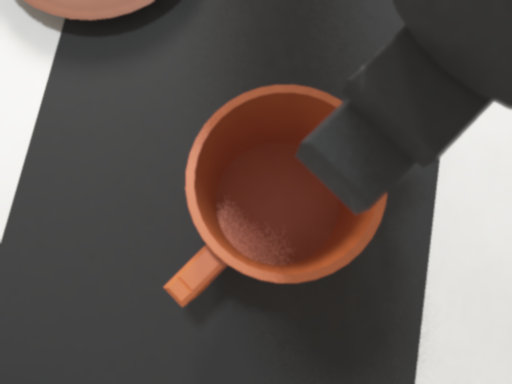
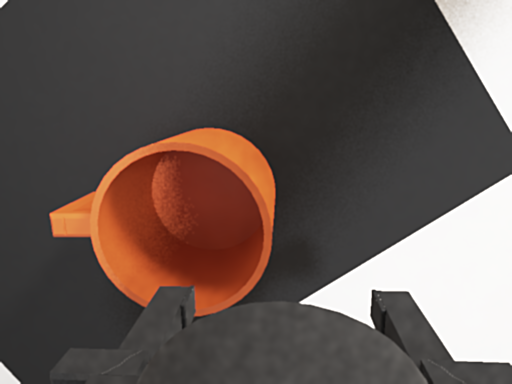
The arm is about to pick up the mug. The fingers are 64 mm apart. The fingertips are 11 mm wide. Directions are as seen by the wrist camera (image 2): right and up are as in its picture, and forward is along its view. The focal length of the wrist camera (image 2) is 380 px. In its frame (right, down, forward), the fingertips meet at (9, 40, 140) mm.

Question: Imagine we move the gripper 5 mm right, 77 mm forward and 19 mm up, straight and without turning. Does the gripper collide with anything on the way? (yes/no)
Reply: no
